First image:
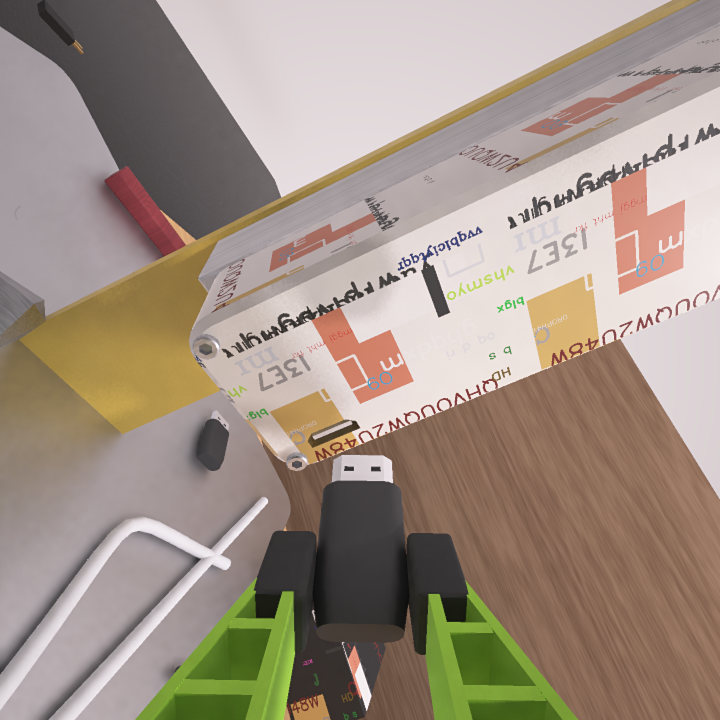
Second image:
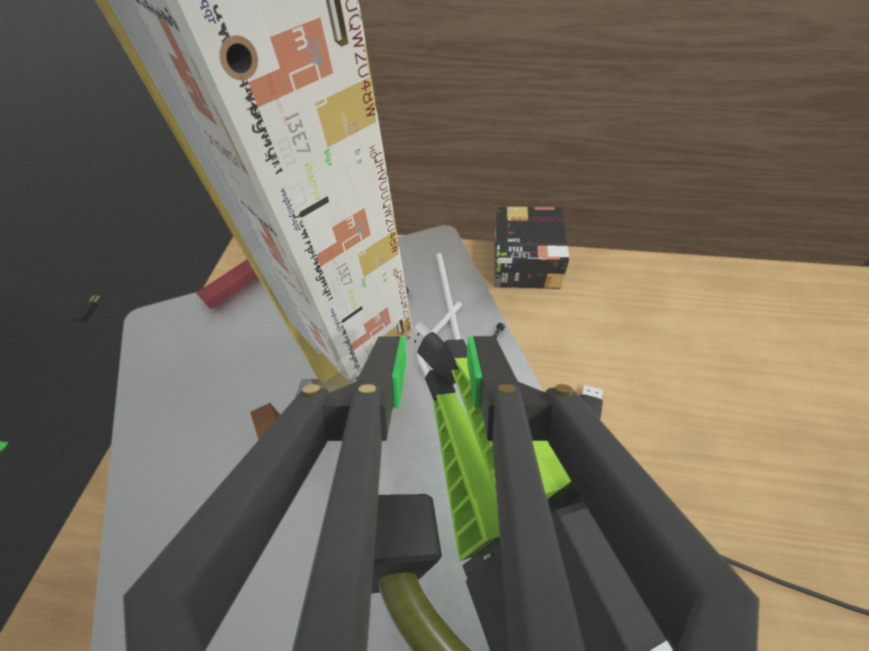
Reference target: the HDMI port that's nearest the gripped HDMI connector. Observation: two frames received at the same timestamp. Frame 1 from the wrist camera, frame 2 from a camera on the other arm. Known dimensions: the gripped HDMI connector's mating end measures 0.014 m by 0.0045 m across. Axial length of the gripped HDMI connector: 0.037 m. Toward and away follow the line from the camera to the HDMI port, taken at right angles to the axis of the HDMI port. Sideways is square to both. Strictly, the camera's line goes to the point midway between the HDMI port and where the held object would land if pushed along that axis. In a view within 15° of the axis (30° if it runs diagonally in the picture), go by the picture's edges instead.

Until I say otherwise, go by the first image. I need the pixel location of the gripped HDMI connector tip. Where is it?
x=362, y=460
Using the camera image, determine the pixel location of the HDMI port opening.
x=332, y=432
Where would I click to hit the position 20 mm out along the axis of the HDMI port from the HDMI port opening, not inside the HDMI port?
x=338, y=493
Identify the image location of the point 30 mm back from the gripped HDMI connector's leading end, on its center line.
x=360, y=589
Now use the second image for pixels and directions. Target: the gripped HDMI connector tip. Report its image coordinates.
x=414, y=331
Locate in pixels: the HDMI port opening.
x=400, y=328
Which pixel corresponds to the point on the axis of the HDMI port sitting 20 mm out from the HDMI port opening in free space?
x=422, y=348
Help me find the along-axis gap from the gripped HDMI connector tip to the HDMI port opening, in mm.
11.6 mm
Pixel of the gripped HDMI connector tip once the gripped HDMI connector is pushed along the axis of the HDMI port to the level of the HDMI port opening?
x=401, y=319
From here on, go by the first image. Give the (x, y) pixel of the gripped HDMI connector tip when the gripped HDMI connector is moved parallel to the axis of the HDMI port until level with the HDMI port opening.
x=357, y=428
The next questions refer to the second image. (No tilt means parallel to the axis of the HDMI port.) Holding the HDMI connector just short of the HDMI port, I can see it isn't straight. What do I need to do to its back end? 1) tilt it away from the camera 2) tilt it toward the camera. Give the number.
2
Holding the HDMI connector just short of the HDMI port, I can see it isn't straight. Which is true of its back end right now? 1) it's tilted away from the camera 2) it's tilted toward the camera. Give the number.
1
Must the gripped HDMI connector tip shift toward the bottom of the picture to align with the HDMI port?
Yes
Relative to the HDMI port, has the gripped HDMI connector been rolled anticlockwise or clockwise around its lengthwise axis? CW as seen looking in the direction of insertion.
Clockwise
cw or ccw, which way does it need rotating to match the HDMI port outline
ccw
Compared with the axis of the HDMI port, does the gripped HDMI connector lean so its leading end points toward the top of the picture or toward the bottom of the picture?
Up
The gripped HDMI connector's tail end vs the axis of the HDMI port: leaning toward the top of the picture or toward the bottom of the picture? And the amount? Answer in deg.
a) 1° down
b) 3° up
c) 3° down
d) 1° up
c
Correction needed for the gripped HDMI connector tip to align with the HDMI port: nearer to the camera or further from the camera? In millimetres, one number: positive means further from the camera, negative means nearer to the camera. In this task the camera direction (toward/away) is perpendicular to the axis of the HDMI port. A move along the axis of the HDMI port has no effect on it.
+5.3
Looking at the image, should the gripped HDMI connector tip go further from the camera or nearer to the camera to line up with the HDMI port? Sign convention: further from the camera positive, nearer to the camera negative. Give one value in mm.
+5.3
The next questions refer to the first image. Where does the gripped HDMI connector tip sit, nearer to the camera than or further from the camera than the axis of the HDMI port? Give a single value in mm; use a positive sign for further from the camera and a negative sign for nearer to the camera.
-0.3
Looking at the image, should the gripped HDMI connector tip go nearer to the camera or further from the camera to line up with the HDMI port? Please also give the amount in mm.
Further, 0.3 mm
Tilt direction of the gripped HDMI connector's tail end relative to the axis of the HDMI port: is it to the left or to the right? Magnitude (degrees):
Left, 8°
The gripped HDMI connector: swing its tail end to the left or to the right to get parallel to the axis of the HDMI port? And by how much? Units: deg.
Right, 8°
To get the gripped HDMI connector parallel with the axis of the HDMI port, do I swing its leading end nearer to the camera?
No
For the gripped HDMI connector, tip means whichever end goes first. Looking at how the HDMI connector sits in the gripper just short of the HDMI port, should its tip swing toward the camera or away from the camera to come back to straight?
Its tip should swing 3° away from the camera.
